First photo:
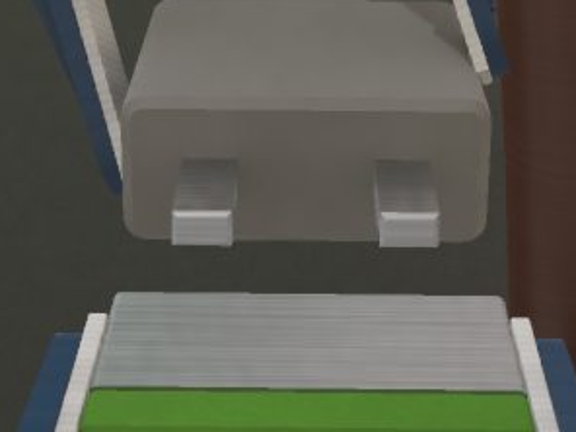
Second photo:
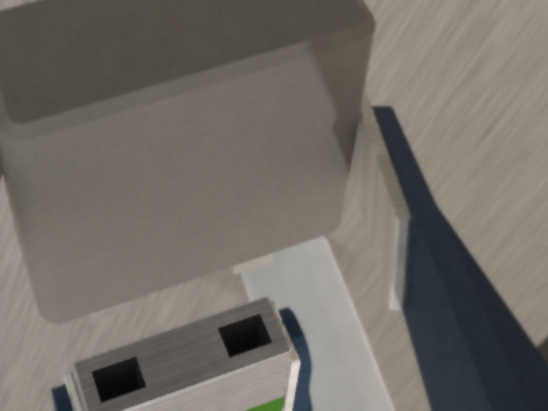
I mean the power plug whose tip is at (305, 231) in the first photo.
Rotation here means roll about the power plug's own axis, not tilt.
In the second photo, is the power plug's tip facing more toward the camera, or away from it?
Away

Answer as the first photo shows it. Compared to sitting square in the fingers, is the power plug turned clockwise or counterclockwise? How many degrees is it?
Clockwise, 20 degrees

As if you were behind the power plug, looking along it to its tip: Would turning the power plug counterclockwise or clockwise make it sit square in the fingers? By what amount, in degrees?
Clockwise, 20 degrees
